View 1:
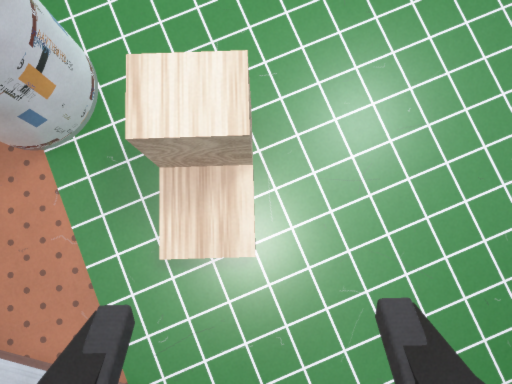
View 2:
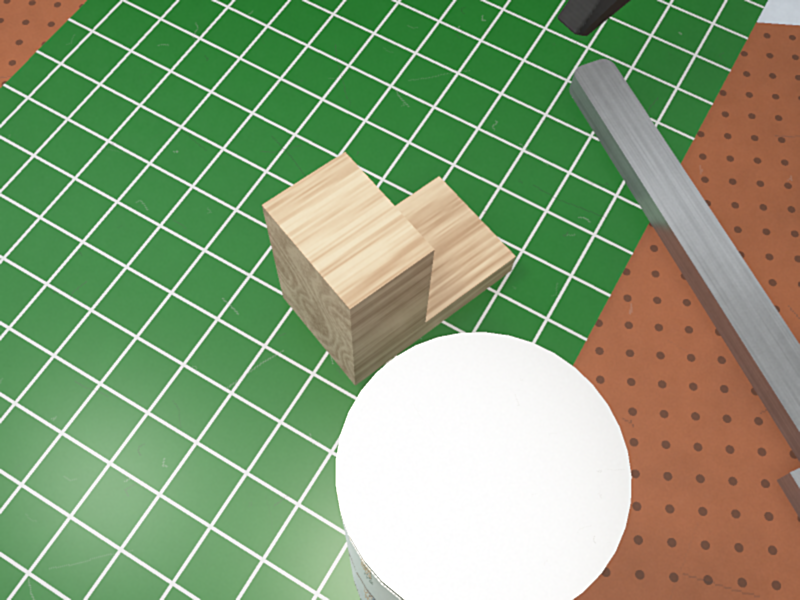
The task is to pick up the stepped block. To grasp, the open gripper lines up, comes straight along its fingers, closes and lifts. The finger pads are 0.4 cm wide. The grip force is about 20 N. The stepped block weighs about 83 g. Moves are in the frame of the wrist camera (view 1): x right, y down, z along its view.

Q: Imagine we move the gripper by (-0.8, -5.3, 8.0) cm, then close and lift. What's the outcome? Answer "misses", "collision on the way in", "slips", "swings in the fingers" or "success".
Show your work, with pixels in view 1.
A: Open fingertips: (164, 140) and (306, 136)
Their height above the table: 4.8 cm
Way in: a finger hits the stepped block at (140, 145).
Answer: collision on the way in
